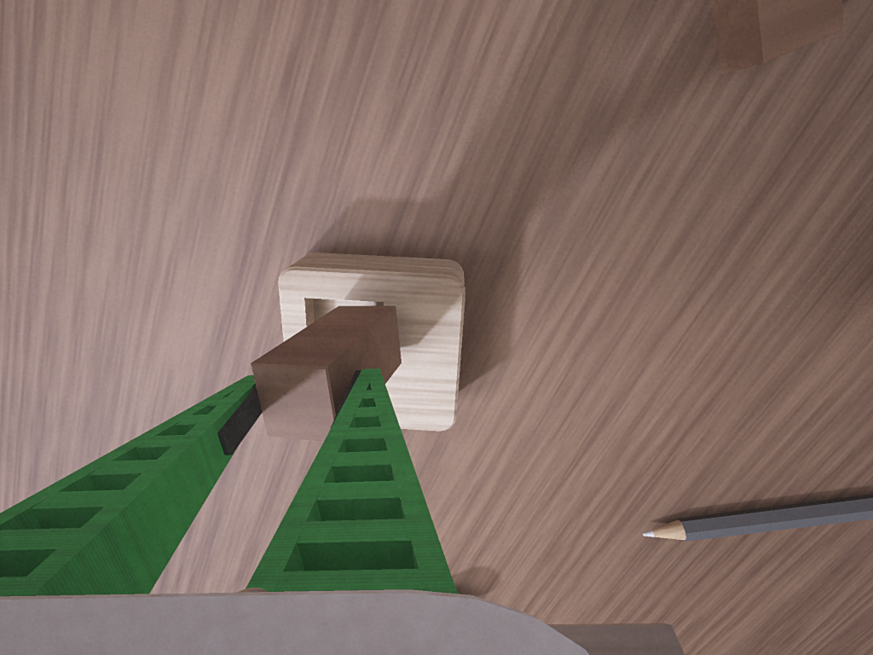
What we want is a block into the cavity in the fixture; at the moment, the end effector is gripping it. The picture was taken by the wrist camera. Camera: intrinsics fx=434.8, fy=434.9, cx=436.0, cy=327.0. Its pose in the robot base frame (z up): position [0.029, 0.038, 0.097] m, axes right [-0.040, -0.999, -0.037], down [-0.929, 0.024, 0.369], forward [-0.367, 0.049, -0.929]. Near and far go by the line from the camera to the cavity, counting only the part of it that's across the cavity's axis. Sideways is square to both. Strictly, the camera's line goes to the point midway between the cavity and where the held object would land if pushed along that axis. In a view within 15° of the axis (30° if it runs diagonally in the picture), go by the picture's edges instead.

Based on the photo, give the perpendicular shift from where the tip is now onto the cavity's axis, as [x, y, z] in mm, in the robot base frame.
[-1.6, 8.7, 0.0]
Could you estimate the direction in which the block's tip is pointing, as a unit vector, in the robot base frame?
[-0.03, -0.21, -0.98]
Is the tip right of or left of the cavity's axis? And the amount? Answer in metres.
Right, 0.0066 m
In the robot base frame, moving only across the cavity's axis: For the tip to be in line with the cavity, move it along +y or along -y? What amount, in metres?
+y, 0.0087 m
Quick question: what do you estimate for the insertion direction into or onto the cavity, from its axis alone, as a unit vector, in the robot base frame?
[0.00, 0.00, -1.00]
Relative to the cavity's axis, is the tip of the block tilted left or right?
Right
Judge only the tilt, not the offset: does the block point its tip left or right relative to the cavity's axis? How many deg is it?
Right, 11°
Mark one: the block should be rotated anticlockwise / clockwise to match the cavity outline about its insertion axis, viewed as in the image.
clockwise
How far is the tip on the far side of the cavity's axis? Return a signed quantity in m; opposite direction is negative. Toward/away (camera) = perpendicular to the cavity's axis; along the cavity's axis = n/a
-0.0059
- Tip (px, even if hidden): (371, 334)
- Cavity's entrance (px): (345, 336)
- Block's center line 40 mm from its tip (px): (302, 397)
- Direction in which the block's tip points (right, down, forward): [0.24, -0.34, 0.91]
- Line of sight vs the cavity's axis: 27°
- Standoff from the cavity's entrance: 0.0023 m
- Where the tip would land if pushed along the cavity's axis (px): (372, 331)
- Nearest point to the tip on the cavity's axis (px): (343, 339)
